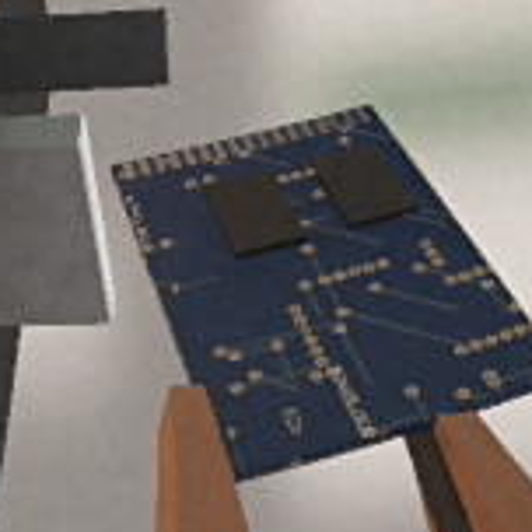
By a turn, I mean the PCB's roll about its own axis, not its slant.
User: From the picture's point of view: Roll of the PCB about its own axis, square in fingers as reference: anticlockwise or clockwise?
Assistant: anticlockwise
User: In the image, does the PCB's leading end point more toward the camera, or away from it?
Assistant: away
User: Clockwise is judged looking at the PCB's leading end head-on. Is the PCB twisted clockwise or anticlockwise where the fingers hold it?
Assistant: clockwise
